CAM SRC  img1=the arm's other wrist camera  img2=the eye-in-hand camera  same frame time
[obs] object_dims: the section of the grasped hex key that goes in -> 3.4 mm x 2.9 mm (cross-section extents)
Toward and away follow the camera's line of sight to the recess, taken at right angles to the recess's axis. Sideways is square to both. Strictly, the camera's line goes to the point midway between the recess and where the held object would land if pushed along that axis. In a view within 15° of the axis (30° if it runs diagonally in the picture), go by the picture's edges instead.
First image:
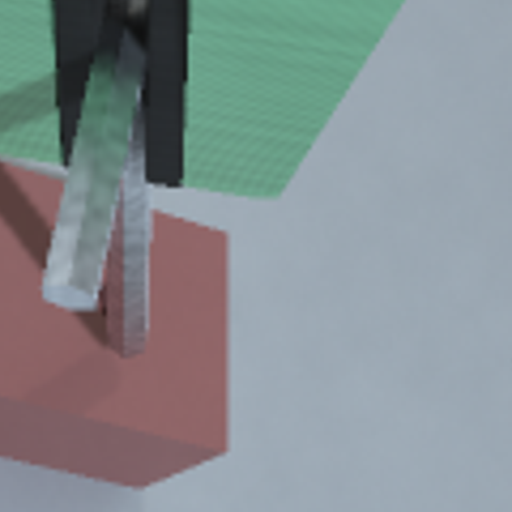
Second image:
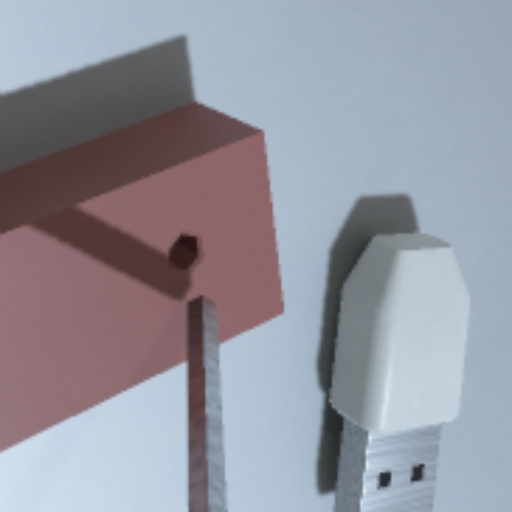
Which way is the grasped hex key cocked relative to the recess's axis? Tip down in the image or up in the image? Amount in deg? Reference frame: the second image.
23° up

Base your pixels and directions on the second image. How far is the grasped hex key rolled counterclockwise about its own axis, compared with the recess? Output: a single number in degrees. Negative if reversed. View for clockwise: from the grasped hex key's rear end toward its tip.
-9

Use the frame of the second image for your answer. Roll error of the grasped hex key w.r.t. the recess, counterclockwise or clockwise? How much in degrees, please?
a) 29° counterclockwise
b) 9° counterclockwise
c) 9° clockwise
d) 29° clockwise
c

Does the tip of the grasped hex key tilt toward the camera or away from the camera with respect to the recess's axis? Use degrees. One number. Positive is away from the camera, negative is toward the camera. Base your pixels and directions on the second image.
26

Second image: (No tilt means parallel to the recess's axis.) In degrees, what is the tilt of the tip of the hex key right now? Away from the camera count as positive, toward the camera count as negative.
+26°
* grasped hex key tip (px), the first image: [128, 340]
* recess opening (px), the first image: [117, 300]
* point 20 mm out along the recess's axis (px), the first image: [267, 217]
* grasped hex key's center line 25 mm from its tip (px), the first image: [128, 204]
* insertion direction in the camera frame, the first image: [-0.56, 0.38, 0.73]
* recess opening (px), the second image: [186, 253]
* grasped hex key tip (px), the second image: [201, 310]
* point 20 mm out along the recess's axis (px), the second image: [313, 331]
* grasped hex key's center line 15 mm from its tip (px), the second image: [204, 400]
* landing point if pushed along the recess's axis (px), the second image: [185, 299]
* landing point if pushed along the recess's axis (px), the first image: [108, 350]

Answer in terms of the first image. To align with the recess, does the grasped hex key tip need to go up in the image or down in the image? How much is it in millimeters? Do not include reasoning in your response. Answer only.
3.2 mm up

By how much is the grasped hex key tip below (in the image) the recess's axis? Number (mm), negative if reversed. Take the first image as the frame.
3.2
